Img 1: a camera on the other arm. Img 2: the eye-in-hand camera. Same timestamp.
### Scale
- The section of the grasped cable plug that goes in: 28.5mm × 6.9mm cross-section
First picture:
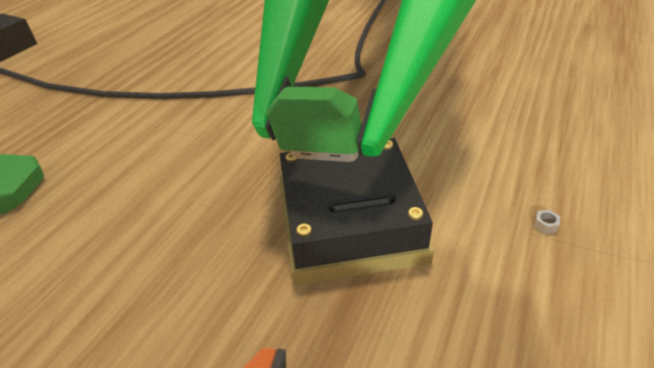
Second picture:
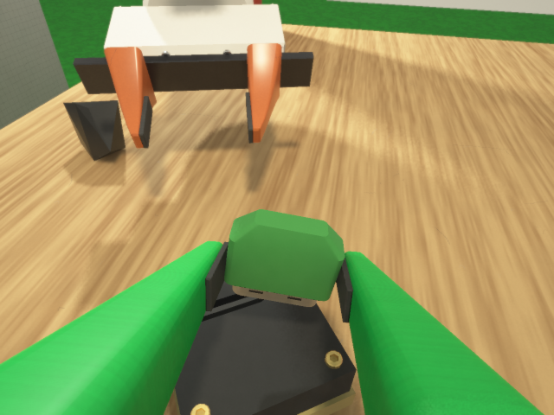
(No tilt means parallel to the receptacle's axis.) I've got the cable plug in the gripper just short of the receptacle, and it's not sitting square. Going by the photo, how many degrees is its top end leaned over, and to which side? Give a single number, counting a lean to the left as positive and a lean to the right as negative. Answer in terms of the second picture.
-9°
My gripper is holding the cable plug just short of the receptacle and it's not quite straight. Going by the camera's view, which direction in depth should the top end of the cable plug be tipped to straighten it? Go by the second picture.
Toward the camera
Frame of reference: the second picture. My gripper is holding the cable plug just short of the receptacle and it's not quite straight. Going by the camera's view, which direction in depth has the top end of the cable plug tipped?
Away from the camera
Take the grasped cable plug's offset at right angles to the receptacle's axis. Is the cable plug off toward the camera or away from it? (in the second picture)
toward
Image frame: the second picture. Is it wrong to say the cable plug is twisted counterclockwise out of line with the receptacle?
Yes
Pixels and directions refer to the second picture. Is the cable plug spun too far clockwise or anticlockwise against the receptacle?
clockwise
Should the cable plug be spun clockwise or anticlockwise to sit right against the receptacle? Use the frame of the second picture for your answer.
anticlockwise
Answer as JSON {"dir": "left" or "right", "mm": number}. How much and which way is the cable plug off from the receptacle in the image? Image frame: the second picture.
{"dir": "right", "mm": 16.1}
